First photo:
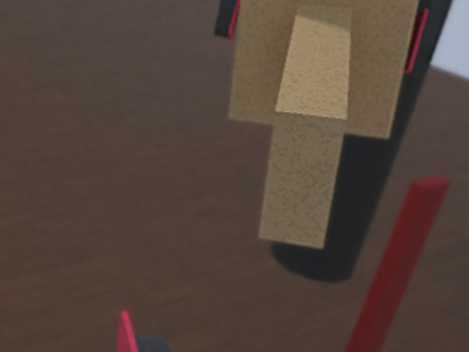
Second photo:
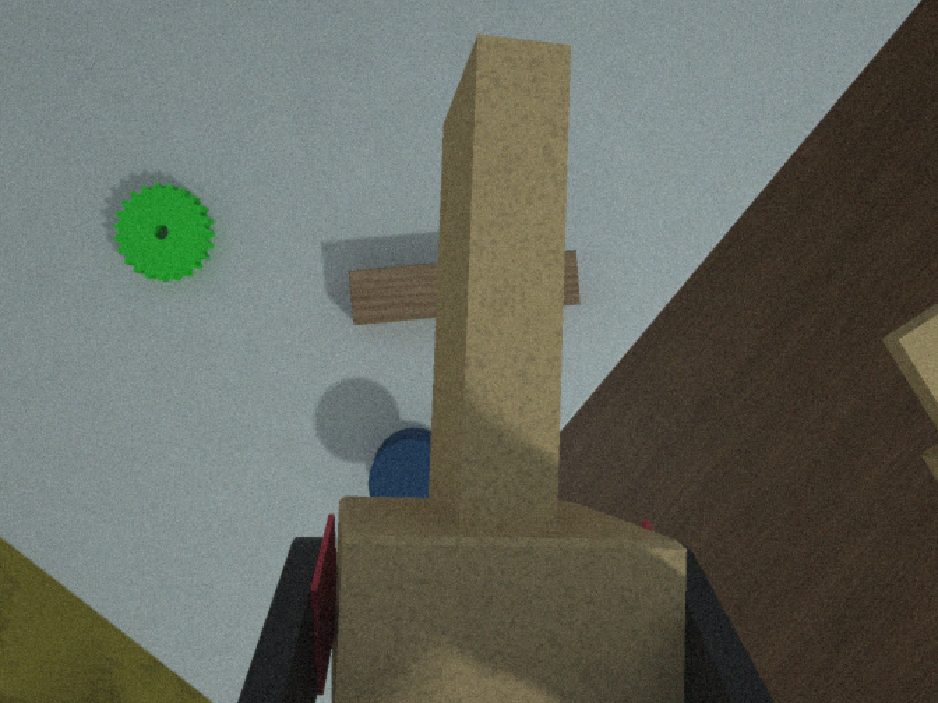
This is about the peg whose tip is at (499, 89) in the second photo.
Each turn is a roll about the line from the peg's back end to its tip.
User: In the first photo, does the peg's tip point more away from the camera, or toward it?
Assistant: Toward
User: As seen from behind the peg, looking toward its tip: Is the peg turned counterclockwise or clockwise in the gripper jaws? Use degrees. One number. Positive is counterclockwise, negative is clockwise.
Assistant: -8
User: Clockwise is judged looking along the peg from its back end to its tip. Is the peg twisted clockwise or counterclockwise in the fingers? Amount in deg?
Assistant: Clockwise, 8°
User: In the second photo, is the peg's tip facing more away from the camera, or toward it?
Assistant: Away
